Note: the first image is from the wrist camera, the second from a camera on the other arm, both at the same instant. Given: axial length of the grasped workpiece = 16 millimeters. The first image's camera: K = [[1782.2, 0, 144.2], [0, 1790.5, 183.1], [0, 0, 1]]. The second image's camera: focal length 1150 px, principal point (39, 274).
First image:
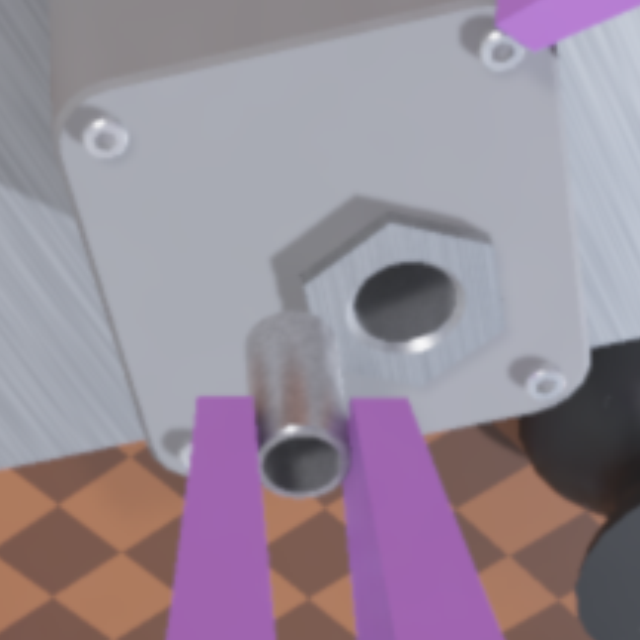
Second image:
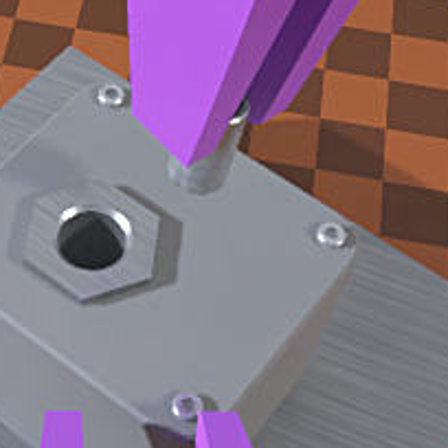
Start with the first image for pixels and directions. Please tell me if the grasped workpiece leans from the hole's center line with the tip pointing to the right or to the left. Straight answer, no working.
right
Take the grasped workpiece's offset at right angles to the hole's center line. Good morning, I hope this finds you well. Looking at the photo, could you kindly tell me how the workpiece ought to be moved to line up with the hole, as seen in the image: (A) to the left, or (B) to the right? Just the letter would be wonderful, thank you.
B
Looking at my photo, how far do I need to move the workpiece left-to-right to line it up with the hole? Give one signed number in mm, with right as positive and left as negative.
+12.1 mm
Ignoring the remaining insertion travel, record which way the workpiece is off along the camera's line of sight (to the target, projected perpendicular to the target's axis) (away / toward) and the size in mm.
Toward, 9.4 mm
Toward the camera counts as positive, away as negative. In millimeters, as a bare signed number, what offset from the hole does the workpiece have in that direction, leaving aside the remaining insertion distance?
9.4
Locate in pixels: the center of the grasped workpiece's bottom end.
(290, 346)
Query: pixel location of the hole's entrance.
(406, 307)
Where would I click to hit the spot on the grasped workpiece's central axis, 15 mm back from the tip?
(301, 457)
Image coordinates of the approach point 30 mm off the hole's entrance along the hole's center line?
(463, 520)
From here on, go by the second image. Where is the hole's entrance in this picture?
(92, 237)
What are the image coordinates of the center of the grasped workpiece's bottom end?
(197, 171)
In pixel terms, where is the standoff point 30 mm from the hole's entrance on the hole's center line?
(105, 112)
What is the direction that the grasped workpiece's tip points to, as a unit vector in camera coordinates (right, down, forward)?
[-0.07, 0.55, 0.83]
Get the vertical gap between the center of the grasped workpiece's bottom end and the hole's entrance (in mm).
12.7 mm
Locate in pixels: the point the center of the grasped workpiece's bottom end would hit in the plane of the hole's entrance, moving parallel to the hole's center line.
(186, 219)
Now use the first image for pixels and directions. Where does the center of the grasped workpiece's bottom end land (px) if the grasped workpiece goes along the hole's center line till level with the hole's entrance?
(275, 264)
